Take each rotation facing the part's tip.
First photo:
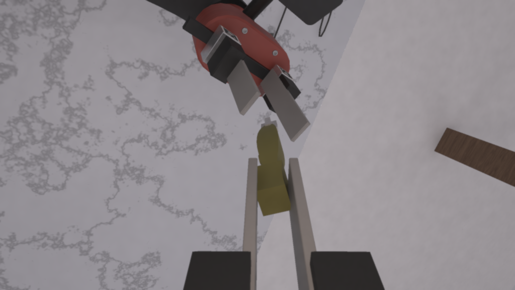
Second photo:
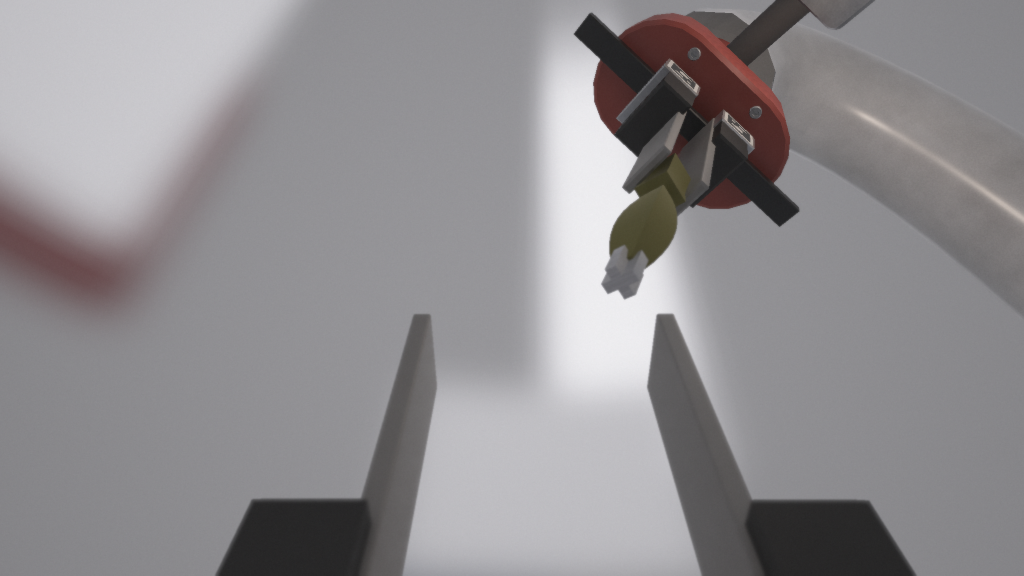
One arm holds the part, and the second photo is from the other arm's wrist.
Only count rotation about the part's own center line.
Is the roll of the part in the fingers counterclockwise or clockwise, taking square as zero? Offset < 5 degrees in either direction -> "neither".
clockwise
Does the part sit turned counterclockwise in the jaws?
no
